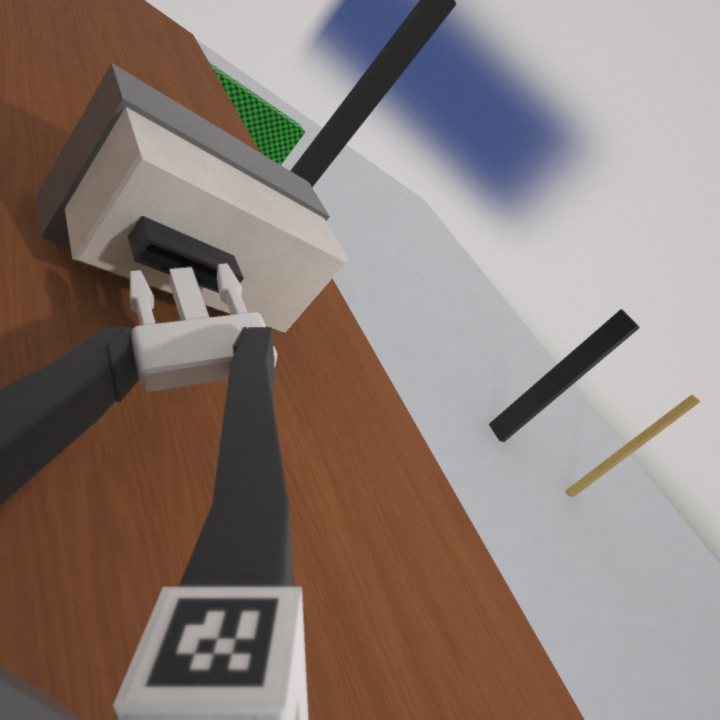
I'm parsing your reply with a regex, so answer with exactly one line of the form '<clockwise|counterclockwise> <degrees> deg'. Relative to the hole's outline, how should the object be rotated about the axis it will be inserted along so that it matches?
clockwise 31 deg
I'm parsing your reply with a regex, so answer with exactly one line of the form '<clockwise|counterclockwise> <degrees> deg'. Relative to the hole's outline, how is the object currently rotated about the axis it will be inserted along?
counterclockwise 31 deg
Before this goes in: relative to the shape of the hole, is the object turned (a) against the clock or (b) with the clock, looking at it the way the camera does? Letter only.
a
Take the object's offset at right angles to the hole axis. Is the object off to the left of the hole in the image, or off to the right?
It's off to the left.
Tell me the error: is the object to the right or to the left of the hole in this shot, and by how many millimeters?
To the left, 4.1 millimeters
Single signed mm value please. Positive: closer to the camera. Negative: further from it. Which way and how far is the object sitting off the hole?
4.4
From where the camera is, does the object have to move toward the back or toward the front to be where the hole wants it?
back
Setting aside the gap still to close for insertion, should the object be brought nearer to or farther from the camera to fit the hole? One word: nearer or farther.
farther
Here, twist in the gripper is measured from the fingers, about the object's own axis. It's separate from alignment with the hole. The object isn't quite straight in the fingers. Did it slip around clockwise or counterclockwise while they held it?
It slipped around clockwise, 14 degrees.
